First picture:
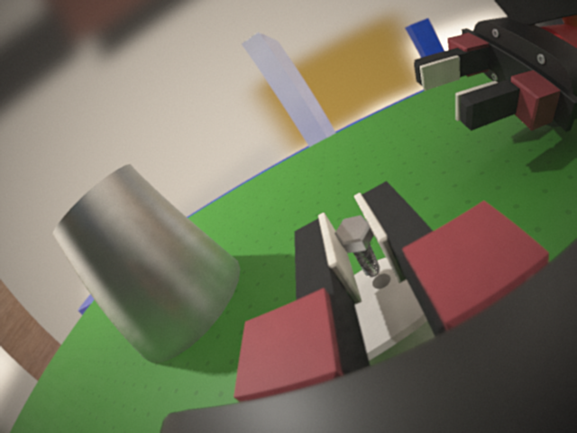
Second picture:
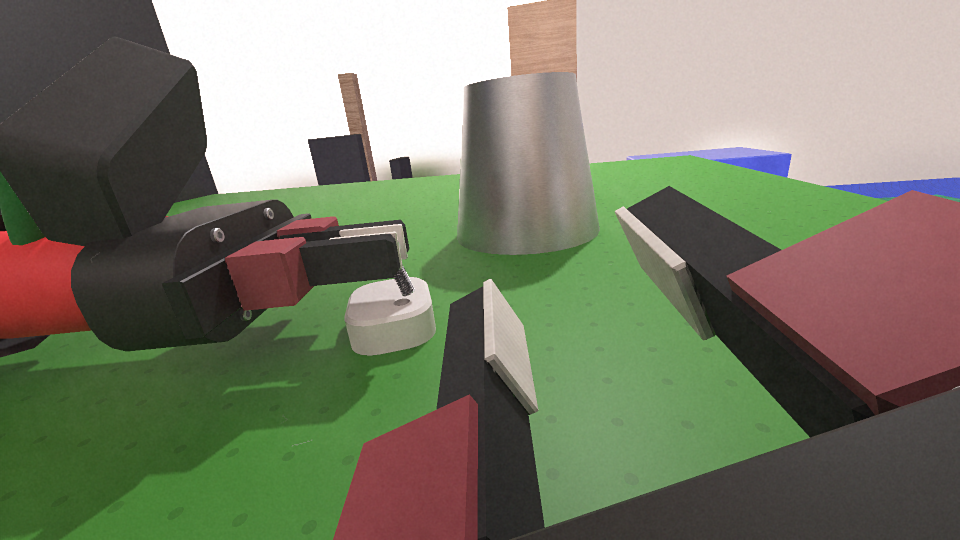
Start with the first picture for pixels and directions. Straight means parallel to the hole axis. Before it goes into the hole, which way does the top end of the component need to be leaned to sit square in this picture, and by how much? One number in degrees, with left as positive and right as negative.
2°
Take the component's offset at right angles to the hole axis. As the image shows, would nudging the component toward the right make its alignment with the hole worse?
No
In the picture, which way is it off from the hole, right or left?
left
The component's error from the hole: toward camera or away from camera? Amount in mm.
Away from camera, 3.4 mm.
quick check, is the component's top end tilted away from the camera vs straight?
no
